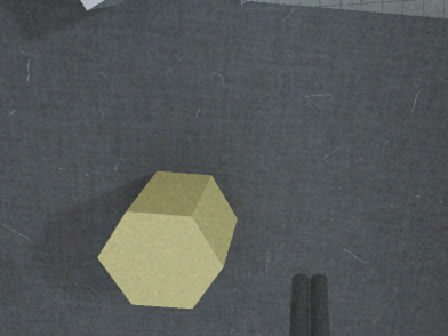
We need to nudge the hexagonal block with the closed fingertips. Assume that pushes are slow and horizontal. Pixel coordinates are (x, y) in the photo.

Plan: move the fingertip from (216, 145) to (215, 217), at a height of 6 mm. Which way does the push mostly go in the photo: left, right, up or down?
down

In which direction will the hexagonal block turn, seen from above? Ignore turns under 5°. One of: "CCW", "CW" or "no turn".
CW
